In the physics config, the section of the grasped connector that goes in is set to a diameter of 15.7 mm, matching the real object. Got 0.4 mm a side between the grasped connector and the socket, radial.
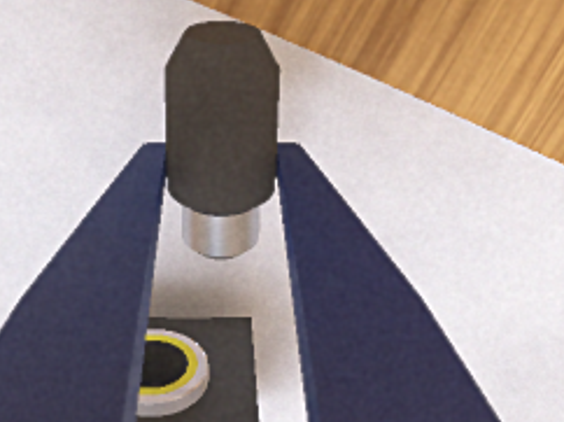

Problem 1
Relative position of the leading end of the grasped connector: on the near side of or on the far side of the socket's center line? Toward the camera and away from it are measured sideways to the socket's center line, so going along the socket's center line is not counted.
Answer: far side
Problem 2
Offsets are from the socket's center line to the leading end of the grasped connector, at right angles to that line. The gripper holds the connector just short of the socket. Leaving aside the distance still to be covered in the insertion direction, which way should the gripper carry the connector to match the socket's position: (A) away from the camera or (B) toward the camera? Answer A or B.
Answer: B
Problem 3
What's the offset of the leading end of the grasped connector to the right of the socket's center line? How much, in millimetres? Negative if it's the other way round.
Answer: +15
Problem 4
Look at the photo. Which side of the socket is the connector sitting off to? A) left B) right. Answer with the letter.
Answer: B
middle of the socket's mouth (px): (151,363)
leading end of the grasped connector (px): (220,244)
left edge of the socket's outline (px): (114,364)
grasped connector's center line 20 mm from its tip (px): (221,158)
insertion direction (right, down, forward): [0.00, 0.92, 0.40]
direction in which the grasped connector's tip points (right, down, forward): [-0.01, 0.91, 0.41]
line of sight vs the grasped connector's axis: 56°
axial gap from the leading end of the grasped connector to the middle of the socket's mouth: 30 mm
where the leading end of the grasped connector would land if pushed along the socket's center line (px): (220,353)
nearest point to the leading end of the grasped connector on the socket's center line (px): (144,254)
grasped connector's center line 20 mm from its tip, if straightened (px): (220,157)
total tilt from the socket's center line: 1°
